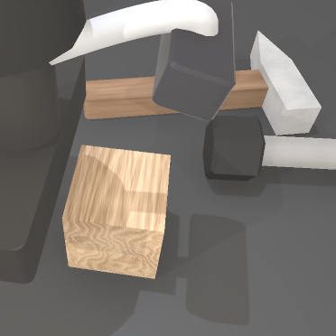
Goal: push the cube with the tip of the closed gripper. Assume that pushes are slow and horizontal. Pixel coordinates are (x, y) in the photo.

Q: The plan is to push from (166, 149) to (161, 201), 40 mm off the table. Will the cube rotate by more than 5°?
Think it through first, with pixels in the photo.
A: In the photo, it goes mostly down.
The center of mass is at (118, 212). Projected to the push's height, it's at (118, 204).
The push's line passes right of the center of mass.
Pushing down, right of the center of mass, turns it clockwise.
Answer: Yes.
